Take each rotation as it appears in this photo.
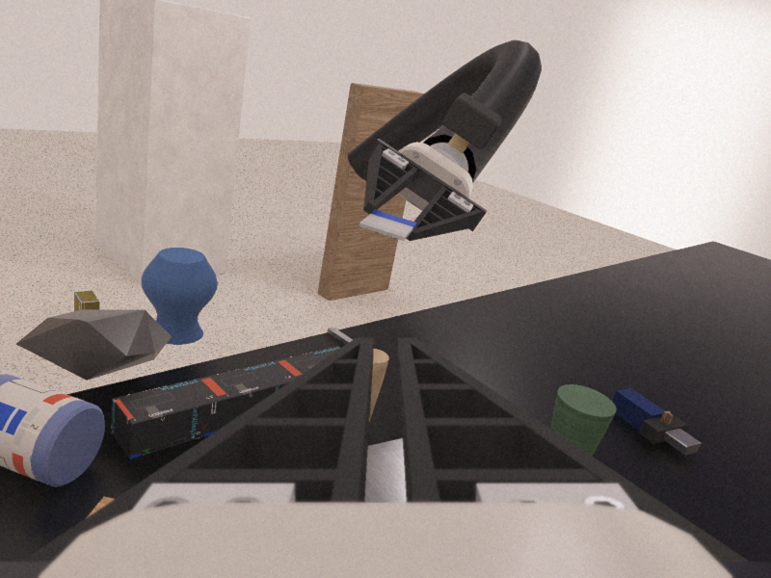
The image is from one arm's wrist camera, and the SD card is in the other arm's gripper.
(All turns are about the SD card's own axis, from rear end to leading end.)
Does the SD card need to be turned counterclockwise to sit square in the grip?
No

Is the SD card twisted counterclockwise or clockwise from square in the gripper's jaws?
Counterclockwise
